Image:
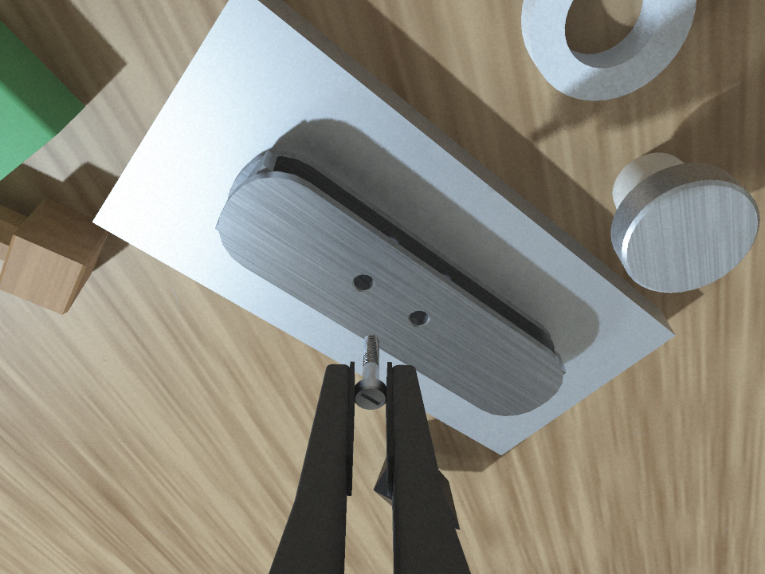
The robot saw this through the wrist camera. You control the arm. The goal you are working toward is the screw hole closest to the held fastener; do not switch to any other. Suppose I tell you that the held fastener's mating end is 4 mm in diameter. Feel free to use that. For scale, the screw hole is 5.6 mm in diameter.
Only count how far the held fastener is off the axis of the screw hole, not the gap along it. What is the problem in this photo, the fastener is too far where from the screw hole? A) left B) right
B
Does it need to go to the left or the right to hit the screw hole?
left
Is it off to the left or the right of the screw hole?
right
